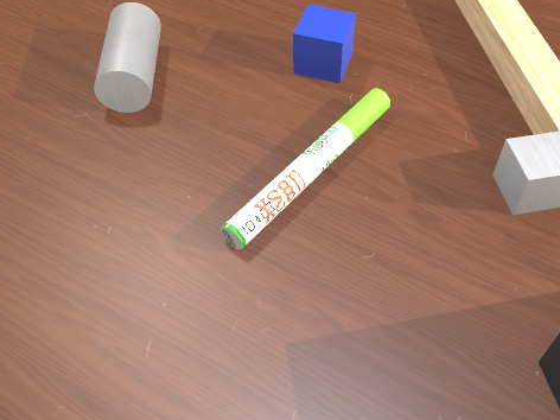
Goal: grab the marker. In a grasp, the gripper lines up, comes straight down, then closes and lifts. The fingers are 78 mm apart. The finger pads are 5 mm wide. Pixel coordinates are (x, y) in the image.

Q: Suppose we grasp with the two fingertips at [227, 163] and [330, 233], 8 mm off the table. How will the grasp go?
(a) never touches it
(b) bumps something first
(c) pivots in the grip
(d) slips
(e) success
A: e
